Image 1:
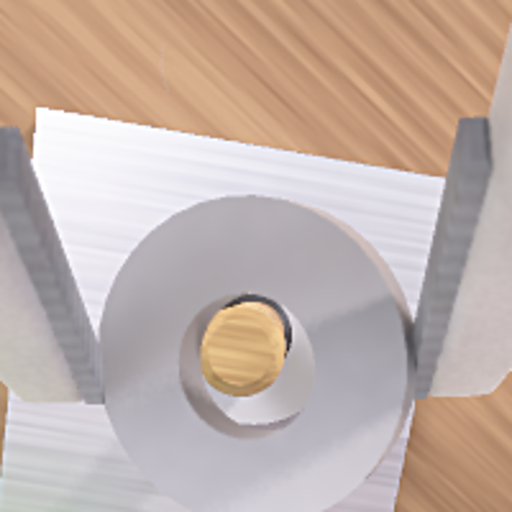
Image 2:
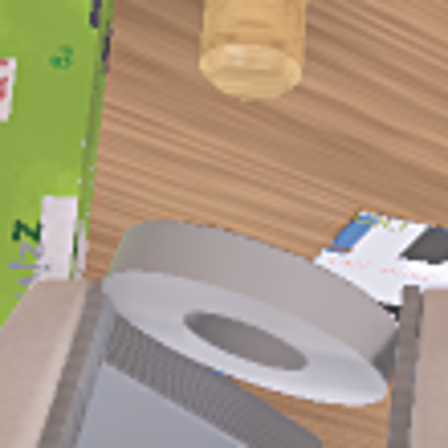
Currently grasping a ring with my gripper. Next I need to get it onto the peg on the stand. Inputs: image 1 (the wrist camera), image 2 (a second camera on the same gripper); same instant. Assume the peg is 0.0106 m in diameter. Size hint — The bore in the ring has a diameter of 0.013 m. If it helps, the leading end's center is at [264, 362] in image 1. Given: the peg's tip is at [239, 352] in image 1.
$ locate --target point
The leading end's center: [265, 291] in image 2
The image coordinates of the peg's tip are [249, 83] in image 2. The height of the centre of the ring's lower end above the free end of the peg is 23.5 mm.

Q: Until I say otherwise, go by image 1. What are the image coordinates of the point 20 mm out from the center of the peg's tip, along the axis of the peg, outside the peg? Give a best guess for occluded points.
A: [231, 364]
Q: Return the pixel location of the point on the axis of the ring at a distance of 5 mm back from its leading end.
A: [247, 367]
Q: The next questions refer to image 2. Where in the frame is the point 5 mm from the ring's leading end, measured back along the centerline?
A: [247, 336]
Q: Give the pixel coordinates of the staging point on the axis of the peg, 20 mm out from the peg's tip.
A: [235, 260]
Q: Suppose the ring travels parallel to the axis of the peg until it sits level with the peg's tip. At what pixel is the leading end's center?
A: [280, 82]
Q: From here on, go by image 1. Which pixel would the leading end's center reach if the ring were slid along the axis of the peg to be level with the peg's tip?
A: [267, 348]
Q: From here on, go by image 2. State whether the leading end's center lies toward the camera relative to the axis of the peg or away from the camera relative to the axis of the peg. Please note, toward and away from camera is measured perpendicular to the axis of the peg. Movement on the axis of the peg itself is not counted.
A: Toward
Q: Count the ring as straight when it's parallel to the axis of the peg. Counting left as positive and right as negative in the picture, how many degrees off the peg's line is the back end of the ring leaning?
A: 16°
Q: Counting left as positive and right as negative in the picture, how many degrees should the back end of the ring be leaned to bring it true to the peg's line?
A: -16°
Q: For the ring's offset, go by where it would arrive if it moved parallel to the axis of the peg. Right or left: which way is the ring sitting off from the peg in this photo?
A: right
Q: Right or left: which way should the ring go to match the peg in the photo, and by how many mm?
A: Left, 3.2 mm
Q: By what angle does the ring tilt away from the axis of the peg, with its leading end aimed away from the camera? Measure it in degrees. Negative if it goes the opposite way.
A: -4
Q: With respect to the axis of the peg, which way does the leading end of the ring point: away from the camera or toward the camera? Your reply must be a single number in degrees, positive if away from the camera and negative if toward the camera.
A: -4
